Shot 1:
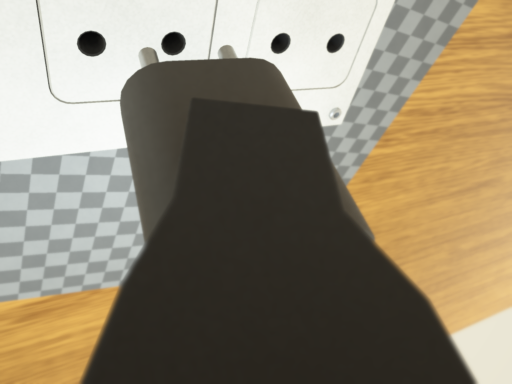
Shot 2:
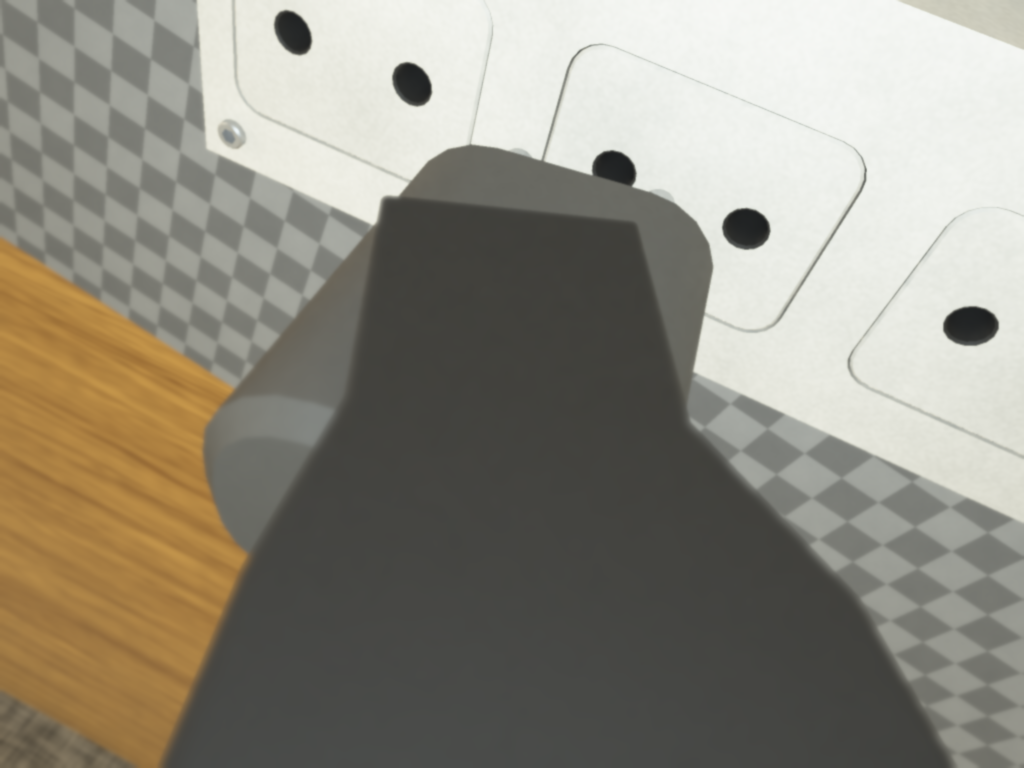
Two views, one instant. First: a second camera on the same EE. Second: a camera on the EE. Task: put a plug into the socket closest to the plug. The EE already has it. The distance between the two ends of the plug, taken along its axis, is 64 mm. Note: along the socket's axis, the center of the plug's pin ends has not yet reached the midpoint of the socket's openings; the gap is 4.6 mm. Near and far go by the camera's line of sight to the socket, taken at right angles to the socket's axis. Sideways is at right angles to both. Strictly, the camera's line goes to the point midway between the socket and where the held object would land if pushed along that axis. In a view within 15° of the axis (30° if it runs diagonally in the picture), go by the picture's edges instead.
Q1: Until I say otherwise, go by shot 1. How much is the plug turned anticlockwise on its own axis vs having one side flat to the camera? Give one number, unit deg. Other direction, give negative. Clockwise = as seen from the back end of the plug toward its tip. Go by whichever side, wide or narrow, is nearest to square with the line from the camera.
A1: -20
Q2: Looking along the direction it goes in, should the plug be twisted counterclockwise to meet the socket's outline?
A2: No.
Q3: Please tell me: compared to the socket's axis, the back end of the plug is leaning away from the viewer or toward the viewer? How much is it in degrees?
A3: away, 1°
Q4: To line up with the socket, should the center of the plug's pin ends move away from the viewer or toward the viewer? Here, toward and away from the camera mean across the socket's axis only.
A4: toward
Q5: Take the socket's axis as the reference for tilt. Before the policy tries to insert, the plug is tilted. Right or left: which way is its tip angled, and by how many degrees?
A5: Right, 7 degrees
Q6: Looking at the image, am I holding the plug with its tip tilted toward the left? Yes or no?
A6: No
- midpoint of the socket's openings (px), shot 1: (134, 43)
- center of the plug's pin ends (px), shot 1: (187, 52)
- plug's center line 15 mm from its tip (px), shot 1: (202, 91)
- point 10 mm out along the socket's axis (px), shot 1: (145, 65)
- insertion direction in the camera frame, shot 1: [-0.41, -0.70, 0.59]
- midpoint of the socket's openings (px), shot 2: (679, 200)
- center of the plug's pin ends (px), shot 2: (588, 182)
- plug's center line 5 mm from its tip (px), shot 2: (580, 199)
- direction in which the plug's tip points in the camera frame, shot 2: [0.28, -0.62, 0.74]
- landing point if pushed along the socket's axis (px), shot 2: (599, 166)
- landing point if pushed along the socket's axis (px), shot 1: (181, 43)
